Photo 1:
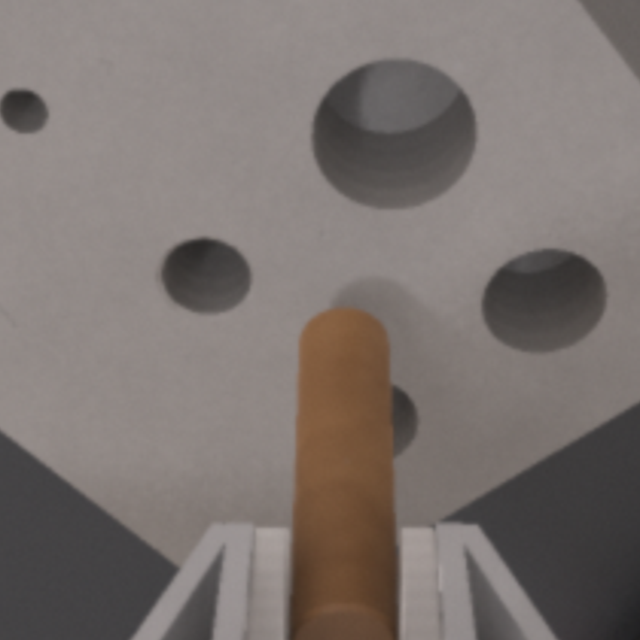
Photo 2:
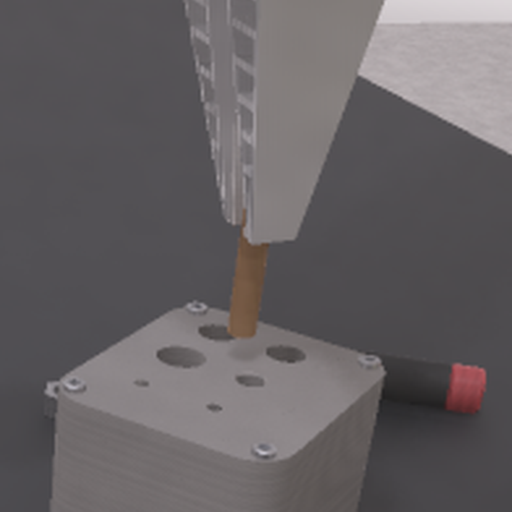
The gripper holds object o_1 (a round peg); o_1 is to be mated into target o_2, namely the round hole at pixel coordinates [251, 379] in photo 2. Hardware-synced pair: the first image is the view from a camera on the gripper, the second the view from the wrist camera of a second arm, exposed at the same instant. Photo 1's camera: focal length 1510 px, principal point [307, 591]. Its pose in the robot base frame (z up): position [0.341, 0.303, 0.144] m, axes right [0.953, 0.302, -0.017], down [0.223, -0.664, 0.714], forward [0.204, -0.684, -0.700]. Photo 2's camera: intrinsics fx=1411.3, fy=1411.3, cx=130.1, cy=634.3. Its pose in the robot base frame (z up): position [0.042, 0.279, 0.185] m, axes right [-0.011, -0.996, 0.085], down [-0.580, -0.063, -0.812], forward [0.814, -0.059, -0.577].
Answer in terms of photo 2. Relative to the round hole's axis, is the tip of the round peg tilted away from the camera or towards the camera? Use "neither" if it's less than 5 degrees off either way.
neither

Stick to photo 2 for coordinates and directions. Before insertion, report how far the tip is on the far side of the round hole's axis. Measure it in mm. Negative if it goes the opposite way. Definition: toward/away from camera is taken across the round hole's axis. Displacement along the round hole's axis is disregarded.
+10.4

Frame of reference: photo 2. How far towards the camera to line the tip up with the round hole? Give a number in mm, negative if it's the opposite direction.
+10.4

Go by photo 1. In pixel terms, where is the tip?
[344, 342]

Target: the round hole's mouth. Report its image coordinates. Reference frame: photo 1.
[206, 280]

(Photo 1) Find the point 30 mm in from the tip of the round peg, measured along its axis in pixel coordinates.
[344, 623]

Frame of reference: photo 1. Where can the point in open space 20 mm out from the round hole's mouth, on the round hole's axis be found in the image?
[188, 439]

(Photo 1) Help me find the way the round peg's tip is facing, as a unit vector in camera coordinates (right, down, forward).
[0.02, -0.71, 0.70]

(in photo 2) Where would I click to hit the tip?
[241, 333]

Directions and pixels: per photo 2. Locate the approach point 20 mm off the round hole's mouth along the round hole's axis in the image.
[263, 300]

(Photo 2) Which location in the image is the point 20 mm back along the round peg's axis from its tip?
[252, 253]

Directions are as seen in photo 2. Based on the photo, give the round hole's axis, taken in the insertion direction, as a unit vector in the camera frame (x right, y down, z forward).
[-0.09, 0.81, 0.58]

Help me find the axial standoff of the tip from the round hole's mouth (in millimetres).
6.9 mm

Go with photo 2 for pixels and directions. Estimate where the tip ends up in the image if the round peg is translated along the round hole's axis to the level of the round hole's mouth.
[237, 359]

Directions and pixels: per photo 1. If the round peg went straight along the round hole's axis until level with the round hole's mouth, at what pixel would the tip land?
[344, 291]

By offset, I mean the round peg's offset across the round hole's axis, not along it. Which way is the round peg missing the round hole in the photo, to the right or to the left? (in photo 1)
It's missing it to the right.

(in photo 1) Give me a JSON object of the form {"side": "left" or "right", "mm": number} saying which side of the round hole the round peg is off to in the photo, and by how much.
{"side": "right", "mm": 11.1}
